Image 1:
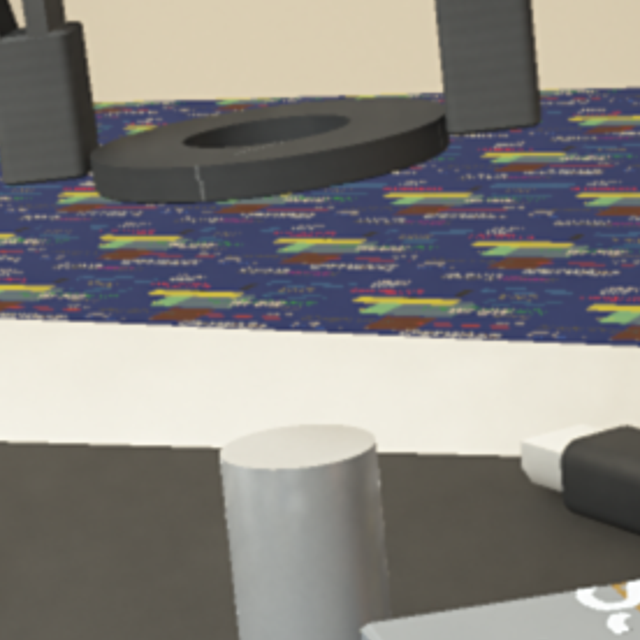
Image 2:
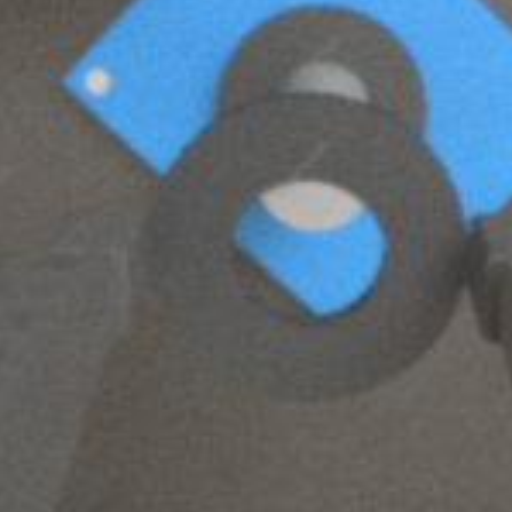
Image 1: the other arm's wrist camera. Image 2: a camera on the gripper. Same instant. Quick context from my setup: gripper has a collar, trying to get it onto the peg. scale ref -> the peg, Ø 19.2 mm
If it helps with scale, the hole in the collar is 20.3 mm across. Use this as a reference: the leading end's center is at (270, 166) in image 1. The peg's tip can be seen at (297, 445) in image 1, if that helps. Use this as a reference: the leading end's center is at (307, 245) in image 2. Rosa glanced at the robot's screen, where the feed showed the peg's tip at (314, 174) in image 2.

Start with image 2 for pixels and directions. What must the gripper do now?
It's lined up and straight, so push it straight on.
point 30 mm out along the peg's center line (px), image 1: (274, 208)
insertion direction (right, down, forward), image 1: [0.13, 0.96, 0.26]
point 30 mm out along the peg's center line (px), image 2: (308, 231)
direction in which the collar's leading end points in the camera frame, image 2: [-0.02, -0.13, 0.99]
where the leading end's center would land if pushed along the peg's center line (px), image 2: (314, 176)
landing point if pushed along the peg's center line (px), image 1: (297, 444)
